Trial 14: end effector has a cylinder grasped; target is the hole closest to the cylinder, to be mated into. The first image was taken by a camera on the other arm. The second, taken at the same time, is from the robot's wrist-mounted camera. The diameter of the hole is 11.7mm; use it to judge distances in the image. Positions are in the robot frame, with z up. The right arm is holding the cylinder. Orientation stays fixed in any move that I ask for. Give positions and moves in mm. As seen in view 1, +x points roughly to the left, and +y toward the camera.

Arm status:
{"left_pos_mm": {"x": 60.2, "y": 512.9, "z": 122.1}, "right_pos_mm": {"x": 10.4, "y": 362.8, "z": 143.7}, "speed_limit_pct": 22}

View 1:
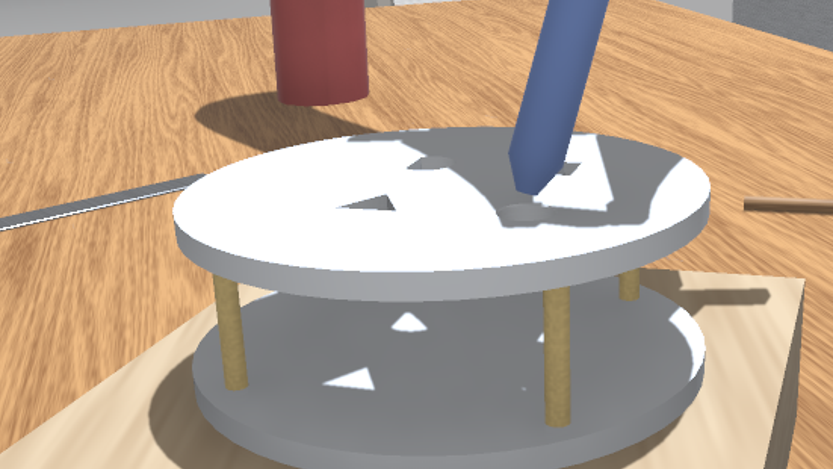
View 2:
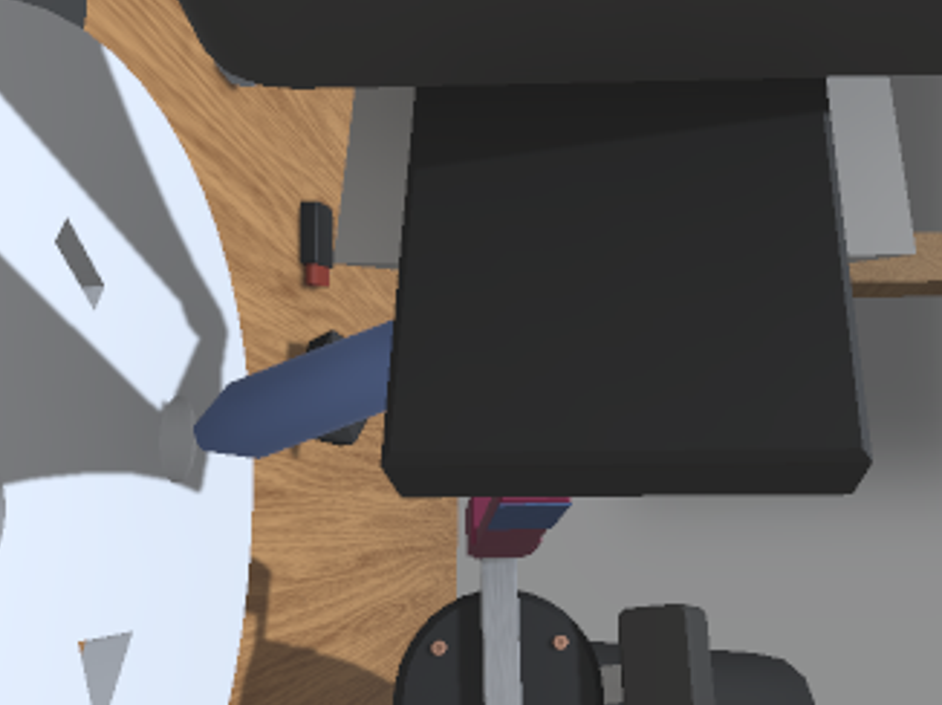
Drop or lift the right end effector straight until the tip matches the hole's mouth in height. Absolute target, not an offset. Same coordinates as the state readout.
{"x": 10.4, "y": 362.8, "z": 140.0}

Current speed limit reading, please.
22%

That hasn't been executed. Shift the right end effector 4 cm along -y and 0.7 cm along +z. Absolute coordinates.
{"x": 10.4, "y": 322.8, "z": 150.7}
